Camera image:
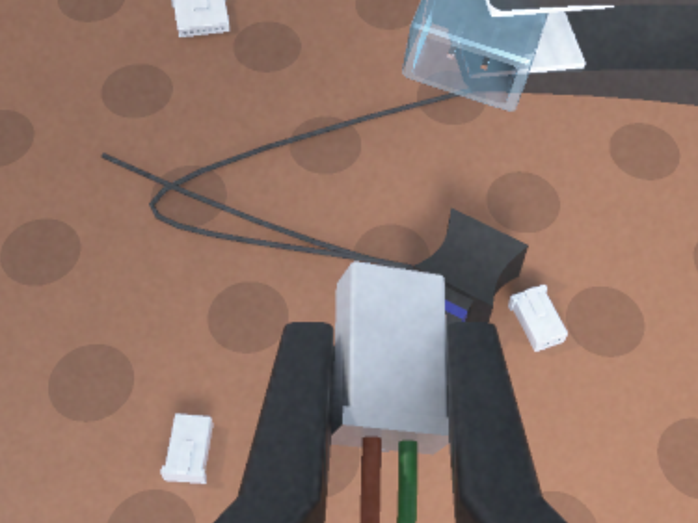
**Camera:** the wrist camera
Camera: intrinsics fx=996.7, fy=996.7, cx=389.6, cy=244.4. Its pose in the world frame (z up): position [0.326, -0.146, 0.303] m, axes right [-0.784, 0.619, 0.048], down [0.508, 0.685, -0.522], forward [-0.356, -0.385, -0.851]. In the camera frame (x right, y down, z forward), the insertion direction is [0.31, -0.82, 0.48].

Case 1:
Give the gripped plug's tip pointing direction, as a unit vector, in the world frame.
[-0.62, -0.79, 0.06]
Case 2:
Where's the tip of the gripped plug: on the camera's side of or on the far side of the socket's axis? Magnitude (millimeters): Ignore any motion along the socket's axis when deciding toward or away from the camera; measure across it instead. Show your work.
Tip at [390, 279], socket at [463, 71]
Gap along the axis ≈ 22.8 mm
Pushed straight in, it lands at [444, 130]
Its miss has a component of 62.1 px away from the camera
Scale that way ≈ 5.05 px/mm
Offset = 62.1 / 5.05 = 12.3 mm
Final answer: Far side, 12.3 mm
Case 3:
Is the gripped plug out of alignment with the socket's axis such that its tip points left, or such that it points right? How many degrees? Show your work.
Tip at [390, 279]
10 mm back along its center line: [390, 359]
If it were straight, that would be at [362, 353]
The difference has a component of 27.5 px right
At about 8.9 px/mm, that's 27.5 / 8.9 = 3.1 mm
Its tail end leans asin(3.1 / 10) = 18° that way, so its tip points left
Final answer: Left, 18°
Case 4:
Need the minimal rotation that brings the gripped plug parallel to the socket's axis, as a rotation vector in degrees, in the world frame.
[1, -2, -18]
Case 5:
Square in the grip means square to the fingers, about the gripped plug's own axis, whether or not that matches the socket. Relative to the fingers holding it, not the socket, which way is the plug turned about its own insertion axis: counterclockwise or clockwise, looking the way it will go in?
Clockwise
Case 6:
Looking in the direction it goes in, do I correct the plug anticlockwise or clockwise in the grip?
anticlockwise
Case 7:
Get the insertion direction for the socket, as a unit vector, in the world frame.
[-0.83, -0.56, 0.03]
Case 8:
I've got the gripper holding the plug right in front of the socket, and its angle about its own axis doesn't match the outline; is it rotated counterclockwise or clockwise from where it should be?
It's rotated 13° clockwise from where it should be.
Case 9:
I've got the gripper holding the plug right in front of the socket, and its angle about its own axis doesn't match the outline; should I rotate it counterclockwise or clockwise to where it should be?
Rotate it 13° counterclockwise.
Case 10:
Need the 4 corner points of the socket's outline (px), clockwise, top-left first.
[419, 35], [518, 67], [505, 105], [411, 74]
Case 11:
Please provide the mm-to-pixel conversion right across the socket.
8.5
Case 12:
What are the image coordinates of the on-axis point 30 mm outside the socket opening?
[384, 285]
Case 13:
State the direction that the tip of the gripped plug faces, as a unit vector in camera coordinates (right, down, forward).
[0.00, -0.88, 0.47]
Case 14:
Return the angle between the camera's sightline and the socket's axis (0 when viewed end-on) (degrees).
50°
